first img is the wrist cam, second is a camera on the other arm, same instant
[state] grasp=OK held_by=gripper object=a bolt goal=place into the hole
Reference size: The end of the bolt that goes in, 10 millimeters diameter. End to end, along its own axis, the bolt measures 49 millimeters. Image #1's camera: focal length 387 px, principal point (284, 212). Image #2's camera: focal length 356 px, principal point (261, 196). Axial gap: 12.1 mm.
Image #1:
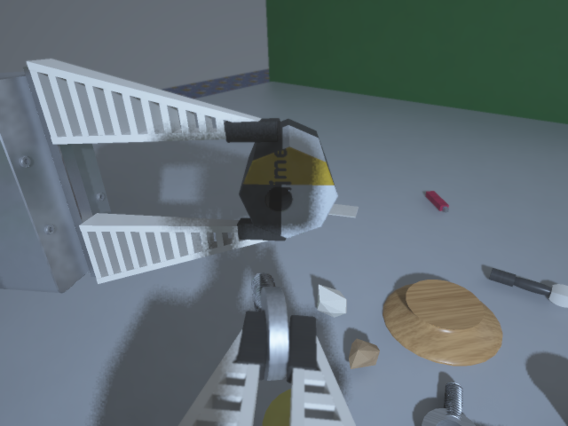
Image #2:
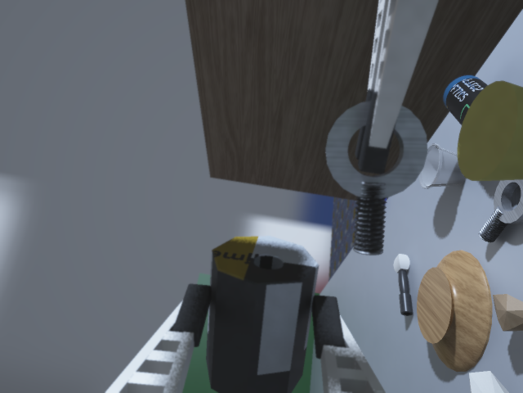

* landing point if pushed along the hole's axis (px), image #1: (263, 266)
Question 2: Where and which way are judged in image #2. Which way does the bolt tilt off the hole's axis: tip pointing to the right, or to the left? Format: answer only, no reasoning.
right
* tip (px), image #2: (367, 251)
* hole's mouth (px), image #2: (268, 261)
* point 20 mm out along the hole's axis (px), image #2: (273, 210)
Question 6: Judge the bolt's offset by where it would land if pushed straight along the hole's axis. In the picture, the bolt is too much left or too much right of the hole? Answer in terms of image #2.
Too much right
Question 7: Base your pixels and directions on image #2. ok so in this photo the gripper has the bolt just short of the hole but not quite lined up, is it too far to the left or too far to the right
too far to the right
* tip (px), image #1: (262, 282)
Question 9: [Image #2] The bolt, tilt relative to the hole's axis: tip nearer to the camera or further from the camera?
nearer
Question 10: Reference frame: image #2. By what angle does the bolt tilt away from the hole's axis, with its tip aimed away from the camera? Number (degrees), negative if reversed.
-8.6
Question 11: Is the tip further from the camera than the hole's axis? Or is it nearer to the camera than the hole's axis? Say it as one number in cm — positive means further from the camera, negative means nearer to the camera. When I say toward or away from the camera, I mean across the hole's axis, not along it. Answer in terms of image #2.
-0.39
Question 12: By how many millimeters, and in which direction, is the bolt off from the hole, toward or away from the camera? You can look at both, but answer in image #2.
3.9 mm toward the camera
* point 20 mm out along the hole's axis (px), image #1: (278, 221)
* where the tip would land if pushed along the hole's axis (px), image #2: (361, 283)
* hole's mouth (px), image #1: (278, 199)
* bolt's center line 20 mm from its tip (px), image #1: (268, 309)
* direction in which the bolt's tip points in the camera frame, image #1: [-0.16, -0.35, 0.92]
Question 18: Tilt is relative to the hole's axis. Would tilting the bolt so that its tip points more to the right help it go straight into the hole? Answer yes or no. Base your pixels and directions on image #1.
yes
